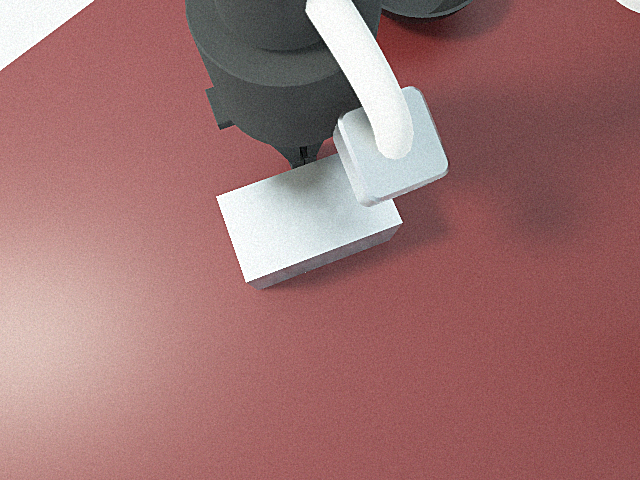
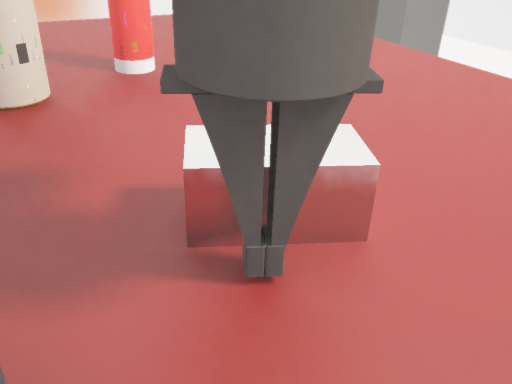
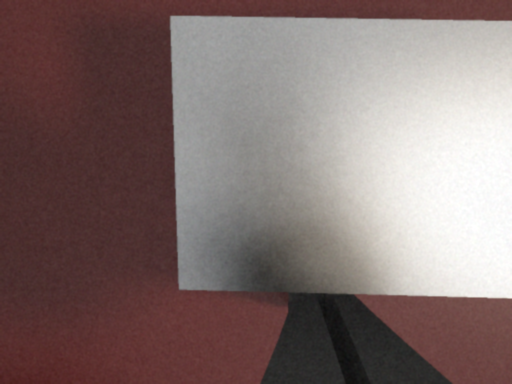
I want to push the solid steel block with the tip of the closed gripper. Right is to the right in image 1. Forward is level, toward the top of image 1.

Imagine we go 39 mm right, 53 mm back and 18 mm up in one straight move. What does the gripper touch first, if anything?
The solid steel block
